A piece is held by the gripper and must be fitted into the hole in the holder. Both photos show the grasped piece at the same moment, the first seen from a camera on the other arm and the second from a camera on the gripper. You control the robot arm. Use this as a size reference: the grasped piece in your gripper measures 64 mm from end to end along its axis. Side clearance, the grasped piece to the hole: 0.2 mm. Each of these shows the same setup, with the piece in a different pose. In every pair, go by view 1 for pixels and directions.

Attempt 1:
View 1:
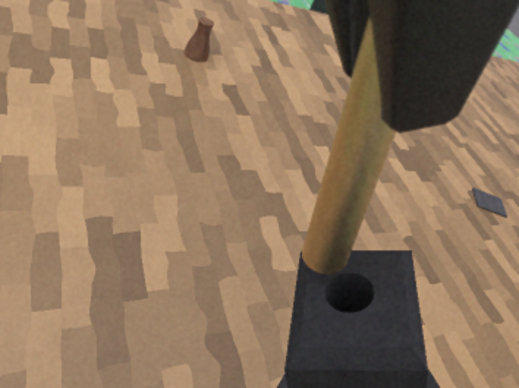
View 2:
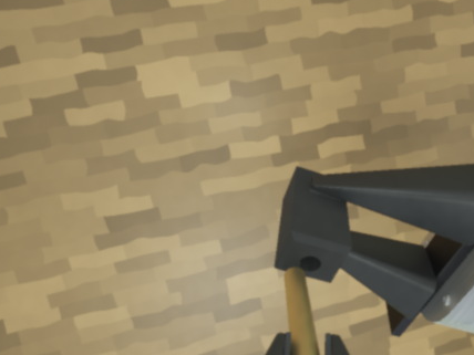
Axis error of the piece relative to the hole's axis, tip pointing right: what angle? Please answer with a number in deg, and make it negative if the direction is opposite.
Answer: -15
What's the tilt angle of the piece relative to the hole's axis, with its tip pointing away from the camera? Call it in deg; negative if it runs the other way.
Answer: 4
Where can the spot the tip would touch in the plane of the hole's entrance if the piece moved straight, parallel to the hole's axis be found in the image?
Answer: [325, 271]

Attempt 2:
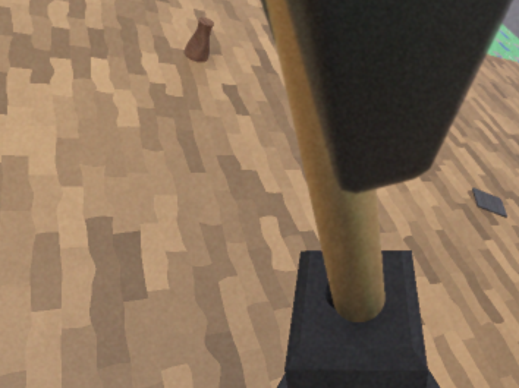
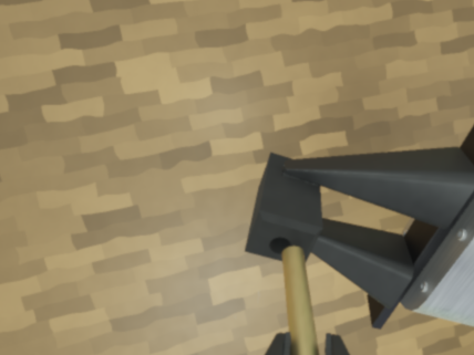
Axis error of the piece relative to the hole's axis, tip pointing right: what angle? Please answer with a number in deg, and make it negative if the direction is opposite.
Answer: 4
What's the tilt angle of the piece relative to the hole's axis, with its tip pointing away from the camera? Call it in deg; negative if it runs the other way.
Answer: 9
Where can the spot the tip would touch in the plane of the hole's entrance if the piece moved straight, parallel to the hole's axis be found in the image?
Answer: [359, 314]

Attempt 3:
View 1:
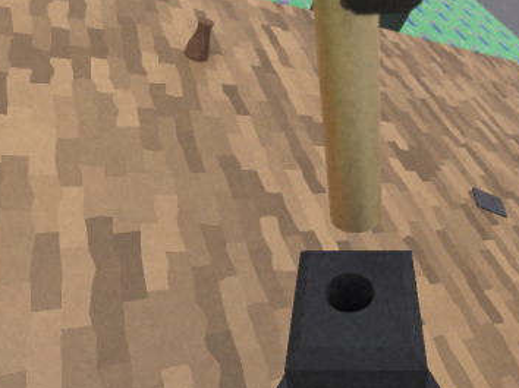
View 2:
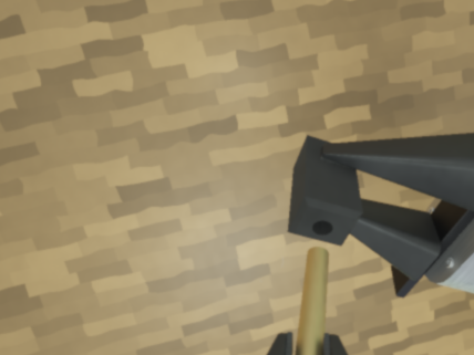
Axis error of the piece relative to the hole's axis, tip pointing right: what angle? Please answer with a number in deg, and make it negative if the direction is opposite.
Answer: 1
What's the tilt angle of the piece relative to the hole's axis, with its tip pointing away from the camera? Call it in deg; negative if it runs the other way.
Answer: -4
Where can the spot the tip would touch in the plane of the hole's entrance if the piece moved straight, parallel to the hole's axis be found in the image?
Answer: [357, 280]

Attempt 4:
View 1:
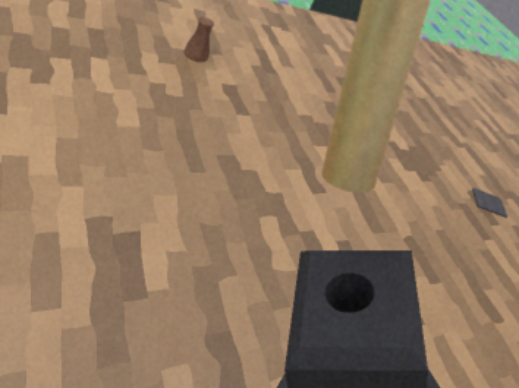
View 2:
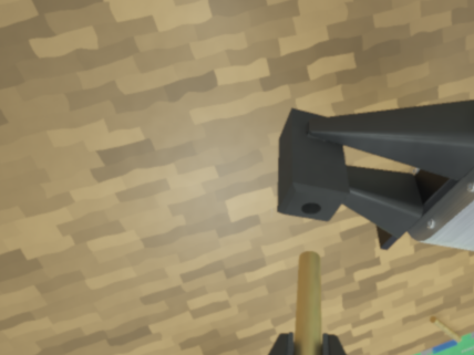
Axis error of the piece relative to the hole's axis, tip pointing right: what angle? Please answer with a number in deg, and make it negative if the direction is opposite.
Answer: -15
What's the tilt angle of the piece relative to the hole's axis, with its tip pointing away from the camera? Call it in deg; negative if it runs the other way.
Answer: -8
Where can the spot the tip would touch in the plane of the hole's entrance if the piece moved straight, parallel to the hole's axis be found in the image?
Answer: [351, 284]

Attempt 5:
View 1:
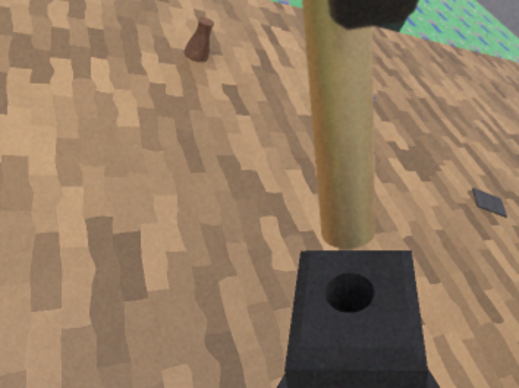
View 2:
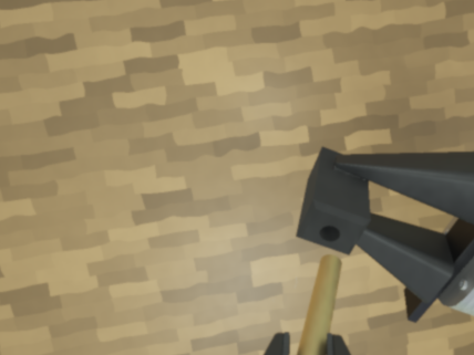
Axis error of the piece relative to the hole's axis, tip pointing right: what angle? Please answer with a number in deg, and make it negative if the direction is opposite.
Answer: 1
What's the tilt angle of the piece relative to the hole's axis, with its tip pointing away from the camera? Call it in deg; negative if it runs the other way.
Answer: -6
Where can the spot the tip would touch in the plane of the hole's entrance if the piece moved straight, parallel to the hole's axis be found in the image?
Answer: [350, 298]
